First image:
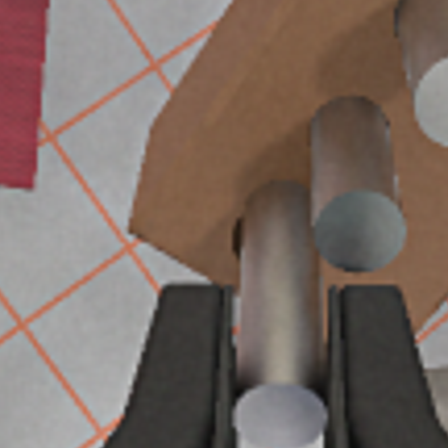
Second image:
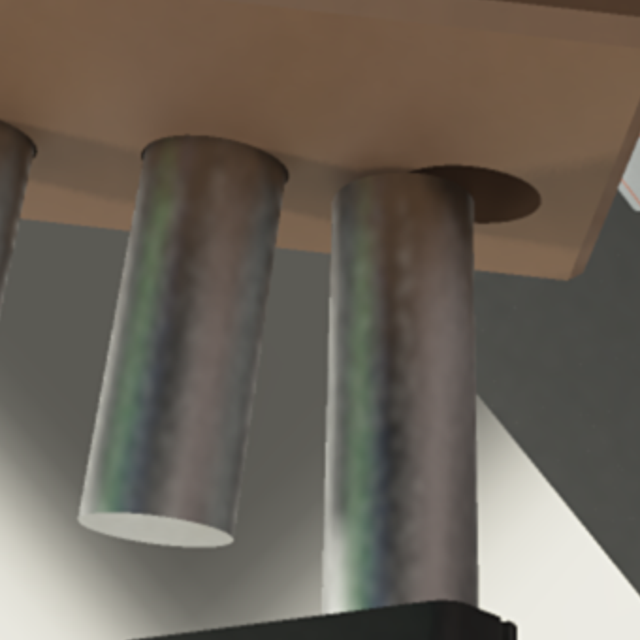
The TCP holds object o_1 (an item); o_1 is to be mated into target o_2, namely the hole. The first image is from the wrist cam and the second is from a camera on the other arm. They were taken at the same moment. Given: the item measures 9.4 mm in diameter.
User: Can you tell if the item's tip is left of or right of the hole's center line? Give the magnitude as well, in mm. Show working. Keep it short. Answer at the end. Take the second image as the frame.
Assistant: Tip at (402,204), hole at (467,195)
Gap along the axis ≈ 0.7 mm
Pushed straight in, it lands at (404,194)
Its miss has a component of 63.4 px left
Scale that way ≈ 14.98 px/mm
Offset = 63.4 / 14.98 = 4.2 mm
Answer: Left, 4.2 mm

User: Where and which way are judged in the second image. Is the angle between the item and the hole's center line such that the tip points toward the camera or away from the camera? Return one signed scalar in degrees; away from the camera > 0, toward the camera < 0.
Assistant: +4

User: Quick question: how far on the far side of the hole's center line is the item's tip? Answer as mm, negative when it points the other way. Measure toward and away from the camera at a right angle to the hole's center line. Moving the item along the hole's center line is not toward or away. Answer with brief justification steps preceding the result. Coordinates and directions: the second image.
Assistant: The second image: tip at (402,204), hole at (467,195)
The first image: tip at (281,212), hole at (270,239)
Let g be the gap along the axis, d the offset away from the second image's camera, and s the offset to the right in the second image
s ≈ -4.2 mm
In the second image it looks 1.0 mm out along the axis: 0.92 g + 0.39 d + 0.01 s = 1.0
In the first image it looks 1.3 mm across the axis (right is positive): -0.85 d - 0.52 s = 1.3
Solving: g = 0.7 mm, d = 1.0 mm
Answer: +1.0
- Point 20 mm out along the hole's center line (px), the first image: (268,326)
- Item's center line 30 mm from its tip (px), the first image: (280,376)
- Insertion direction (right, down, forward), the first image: [0.01, -0.57, 0.82]
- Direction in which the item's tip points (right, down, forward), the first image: [0.01, -0.66, 0.75]
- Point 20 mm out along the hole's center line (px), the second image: (438,492)
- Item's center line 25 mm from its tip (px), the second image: (400,577)
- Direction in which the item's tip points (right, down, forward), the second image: [0.00, -0.90, 0.43]
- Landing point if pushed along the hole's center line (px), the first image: (281,210)
